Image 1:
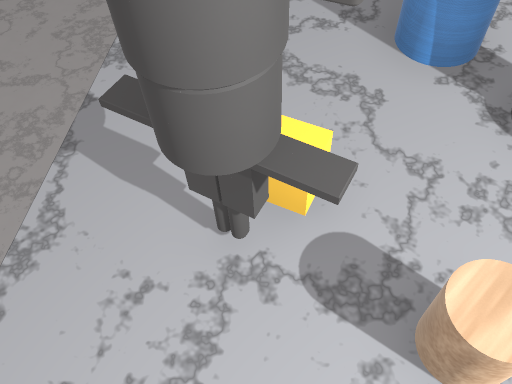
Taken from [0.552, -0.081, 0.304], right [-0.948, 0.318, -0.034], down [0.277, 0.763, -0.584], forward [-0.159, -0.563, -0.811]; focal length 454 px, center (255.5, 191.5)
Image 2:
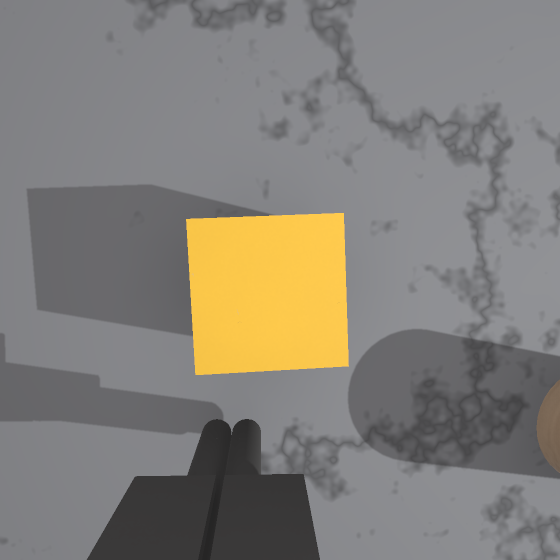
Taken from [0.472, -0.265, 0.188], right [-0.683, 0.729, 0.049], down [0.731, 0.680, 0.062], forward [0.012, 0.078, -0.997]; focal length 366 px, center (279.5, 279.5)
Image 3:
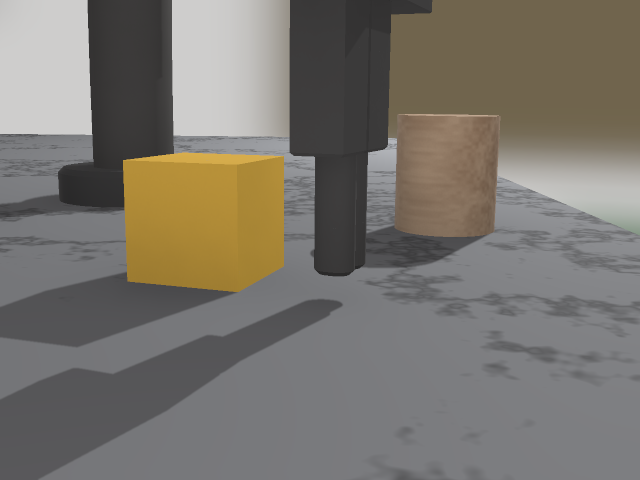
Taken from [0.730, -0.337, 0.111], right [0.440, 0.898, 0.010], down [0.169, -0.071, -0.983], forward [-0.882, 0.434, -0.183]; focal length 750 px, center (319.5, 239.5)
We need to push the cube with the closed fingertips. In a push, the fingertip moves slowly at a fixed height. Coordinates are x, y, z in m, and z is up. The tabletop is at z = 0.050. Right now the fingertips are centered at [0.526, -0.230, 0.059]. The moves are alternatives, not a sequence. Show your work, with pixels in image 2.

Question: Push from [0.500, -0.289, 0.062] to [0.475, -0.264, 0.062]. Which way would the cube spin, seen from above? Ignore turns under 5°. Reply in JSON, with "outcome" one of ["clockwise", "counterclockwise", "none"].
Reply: Center of mass: [268, 287]
Path: [154, 269] to [259, 265]
Looking along the push, its line passes 0.007 m left of the center of mass.
Pushing on the left turns it clockwise.
Answer: {"outcome": "clockwise"}

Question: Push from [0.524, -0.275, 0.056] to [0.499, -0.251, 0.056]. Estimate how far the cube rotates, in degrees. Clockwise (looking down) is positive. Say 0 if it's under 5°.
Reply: Center of mass: [268, 287]
Path: [143, 344] to [240, 336]
Looking along the push, its line passes 0.018 m right of the center of mass.
Pushing on the right turns it counterclockwise.
Answer: -41
